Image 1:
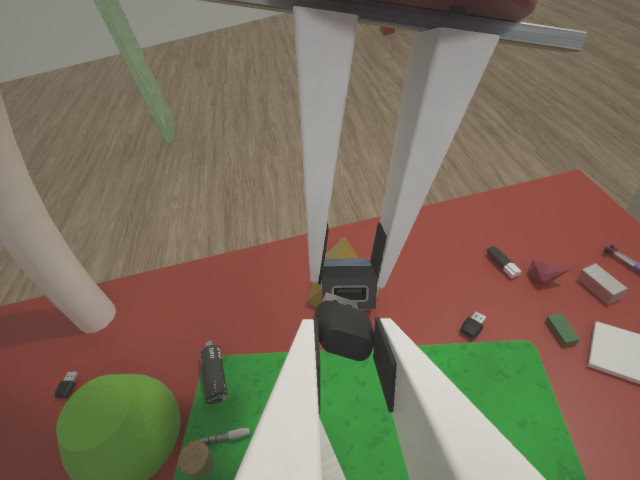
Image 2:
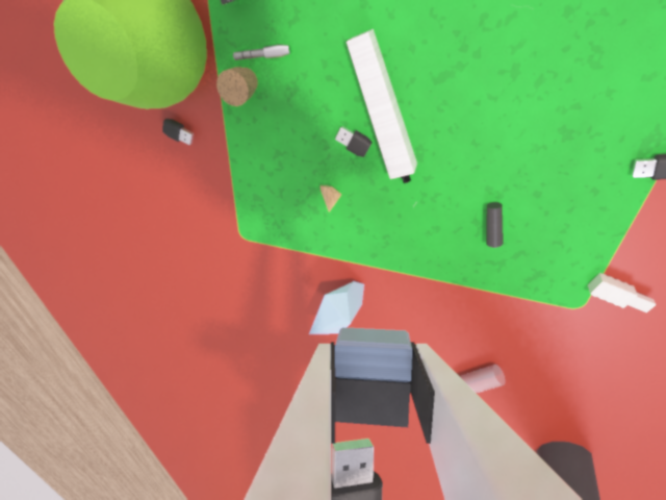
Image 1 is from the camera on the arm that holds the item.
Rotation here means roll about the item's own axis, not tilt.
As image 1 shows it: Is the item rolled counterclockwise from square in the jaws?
No

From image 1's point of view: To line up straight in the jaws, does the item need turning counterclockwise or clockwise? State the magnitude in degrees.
19.8° counterclockwise

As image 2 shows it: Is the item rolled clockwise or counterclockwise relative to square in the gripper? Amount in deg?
19.8° counterclockwise
